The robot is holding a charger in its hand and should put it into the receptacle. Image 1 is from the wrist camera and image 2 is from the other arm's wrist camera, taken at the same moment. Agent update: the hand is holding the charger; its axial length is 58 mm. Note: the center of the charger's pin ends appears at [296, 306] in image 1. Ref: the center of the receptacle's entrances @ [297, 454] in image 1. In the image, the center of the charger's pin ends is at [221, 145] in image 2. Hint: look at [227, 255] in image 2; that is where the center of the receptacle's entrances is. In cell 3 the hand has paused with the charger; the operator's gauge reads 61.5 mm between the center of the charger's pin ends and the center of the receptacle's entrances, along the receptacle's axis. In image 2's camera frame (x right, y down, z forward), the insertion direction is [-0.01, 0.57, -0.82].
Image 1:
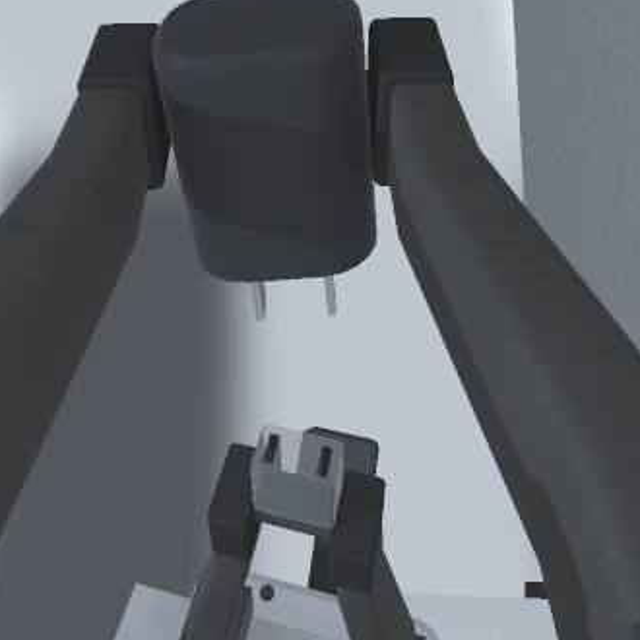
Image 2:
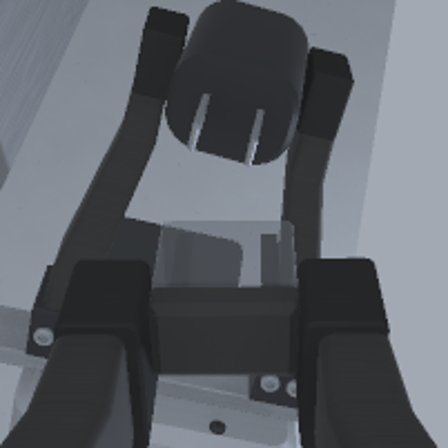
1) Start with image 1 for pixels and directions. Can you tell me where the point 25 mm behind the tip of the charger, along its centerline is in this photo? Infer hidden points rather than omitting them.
[281, 197]
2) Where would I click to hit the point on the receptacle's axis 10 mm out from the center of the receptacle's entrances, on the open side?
[297, 429]
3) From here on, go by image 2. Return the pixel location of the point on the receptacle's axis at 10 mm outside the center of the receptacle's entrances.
[228, 224]
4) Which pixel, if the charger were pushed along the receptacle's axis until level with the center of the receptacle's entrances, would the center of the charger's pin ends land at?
[212, 300]
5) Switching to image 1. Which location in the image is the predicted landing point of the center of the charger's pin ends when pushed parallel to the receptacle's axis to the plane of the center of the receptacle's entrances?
[300, 491]
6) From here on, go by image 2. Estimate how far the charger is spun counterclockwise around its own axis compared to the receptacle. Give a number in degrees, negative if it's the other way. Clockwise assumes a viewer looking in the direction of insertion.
+15
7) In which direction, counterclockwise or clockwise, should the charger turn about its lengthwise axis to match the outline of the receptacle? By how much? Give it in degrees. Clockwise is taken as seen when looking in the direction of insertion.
15° clockwise
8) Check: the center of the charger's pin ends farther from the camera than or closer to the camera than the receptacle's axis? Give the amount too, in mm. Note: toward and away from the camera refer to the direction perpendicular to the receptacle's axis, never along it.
8.4 mm farther
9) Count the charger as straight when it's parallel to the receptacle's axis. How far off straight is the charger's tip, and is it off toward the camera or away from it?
3°, away from the camera
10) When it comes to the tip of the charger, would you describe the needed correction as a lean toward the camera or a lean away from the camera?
Toward
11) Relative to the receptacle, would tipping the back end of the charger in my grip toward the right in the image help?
No
